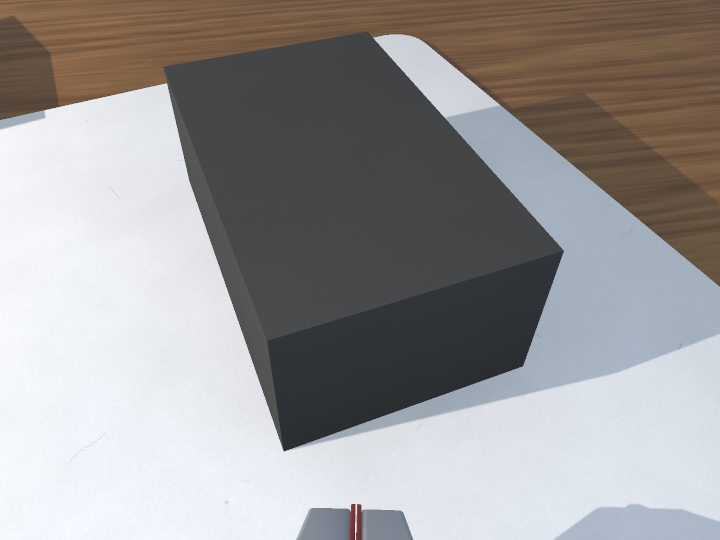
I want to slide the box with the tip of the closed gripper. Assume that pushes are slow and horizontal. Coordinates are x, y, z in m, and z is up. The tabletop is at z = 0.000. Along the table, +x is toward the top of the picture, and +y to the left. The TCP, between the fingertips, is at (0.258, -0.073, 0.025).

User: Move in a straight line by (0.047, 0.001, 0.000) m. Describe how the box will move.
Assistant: It slides along with almost no turn.
